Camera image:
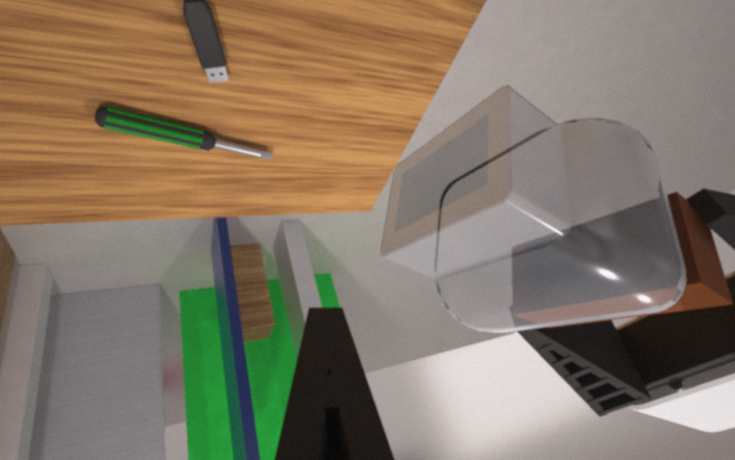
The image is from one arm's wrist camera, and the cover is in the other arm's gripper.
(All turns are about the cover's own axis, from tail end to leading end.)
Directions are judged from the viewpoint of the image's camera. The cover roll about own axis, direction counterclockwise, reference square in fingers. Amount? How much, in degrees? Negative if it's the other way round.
-19
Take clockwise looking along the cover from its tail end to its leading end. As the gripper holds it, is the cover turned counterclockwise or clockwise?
counterclockwise
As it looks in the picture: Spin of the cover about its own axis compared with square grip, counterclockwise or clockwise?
clockwise
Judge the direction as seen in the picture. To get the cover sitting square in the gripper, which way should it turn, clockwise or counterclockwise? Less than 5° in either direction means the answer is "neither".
counterclockwise
